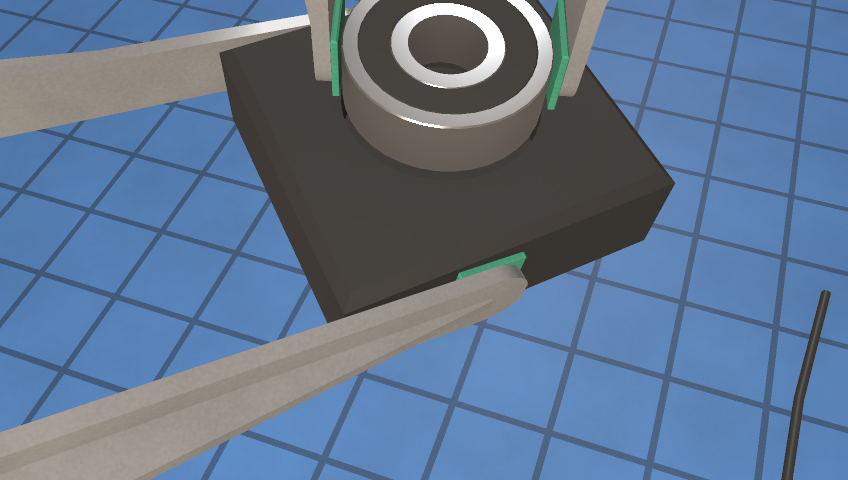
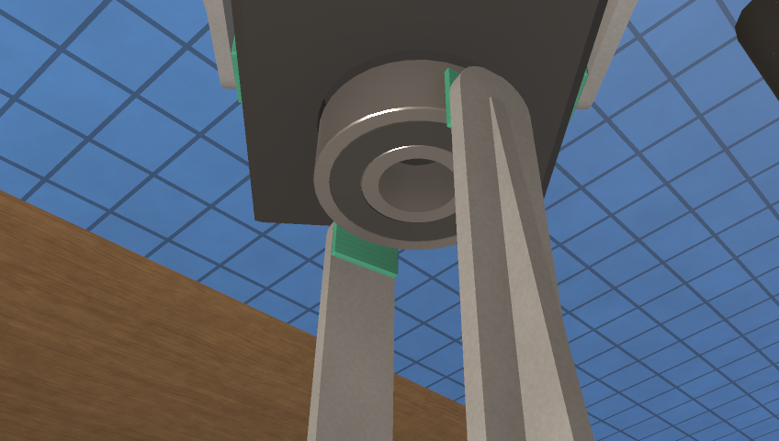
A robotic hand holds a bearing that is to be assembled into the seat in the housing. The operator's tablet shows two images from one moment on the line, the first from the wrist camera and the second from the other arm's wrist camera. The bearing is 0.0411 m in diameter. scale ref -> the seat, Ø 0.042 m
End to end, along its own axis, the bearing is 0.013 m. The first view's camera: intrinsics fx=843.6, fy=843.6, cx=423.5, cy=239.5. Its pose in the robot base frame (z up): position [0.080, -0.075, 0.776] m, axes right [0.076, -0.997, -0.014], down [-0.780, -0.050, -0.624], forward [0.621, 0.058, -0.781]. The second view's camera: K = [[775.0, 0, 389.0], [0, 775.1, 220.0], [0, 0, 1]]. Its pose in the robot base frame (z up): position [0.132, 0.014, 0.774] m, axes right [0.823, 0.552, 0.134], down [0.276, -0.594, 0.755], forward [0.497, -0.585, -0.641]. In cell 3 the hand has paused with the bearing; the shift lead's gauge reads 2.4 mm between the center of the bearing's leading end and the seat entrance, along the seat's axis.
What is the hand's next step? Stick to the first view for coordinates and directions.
It's lined up and straight, so slide it straight in.

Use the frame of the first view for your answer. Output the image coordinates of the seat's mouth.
(441, 98)

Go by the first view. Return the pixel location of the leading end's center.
(442, 90)

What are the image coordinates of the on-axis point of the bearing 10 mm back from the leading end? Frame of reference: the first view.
(446, 56)

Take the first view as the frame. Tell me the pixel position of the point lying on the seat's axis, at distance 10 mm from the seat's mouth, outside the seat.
(445, 64)

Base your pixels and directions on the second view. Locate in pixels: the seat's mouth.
(417, 131)

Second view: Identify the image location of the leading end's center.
(417, 139)

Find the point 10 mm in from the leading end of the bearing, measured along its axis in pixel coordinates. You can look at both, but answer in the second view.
(417, 173)

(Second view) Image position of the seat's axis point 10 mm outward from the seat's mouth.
(417, 165)

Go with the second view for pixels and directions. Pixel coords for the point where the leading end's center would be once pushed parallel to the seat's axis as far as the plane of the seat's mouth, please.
(417, 131)

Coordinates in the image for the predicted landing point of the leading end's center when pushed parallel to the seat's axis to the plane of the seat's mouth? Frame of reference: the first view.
(441, 98)
